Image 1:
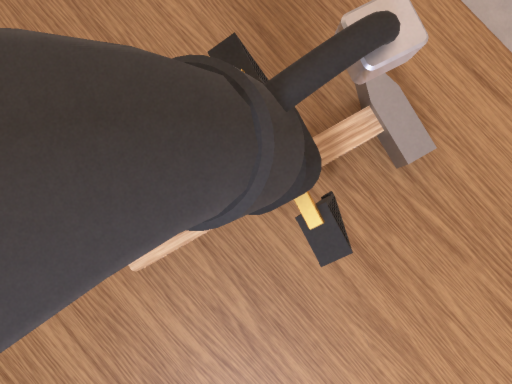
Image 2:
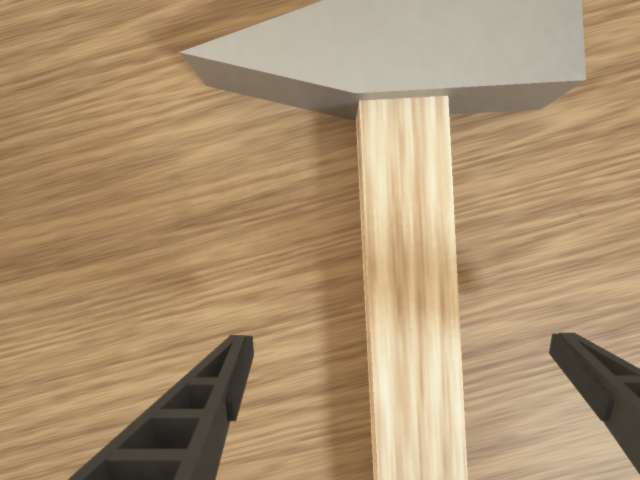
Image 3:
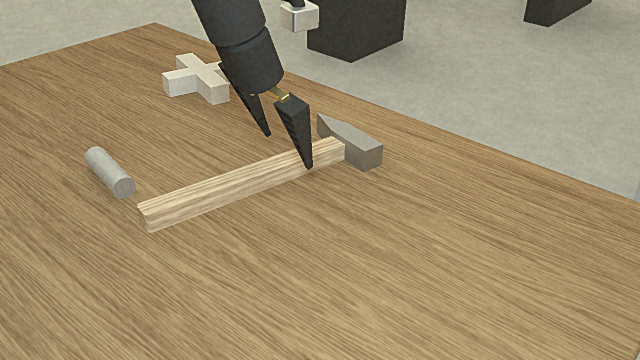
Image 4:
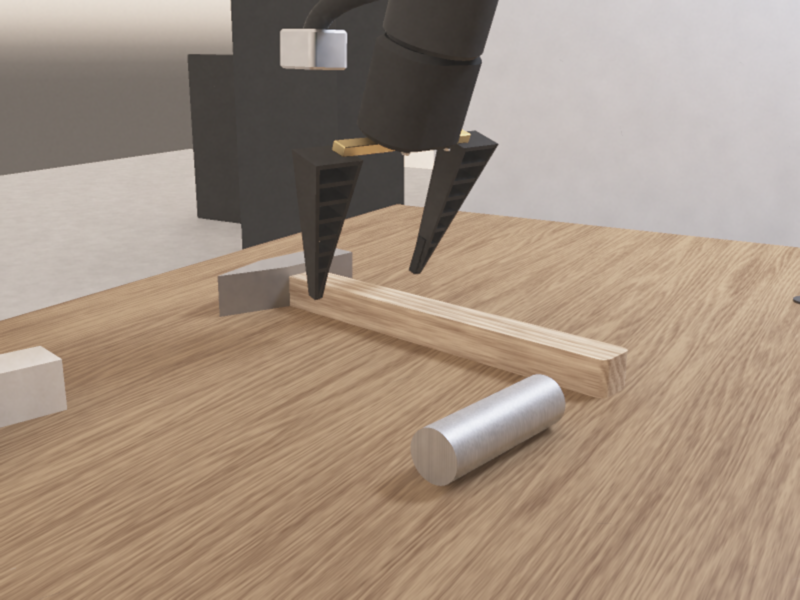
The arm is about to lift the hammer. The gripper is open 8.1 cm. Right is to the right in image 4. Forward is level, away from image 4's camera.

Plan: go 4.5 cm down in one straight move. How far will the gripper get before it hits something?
About 2.6 cm
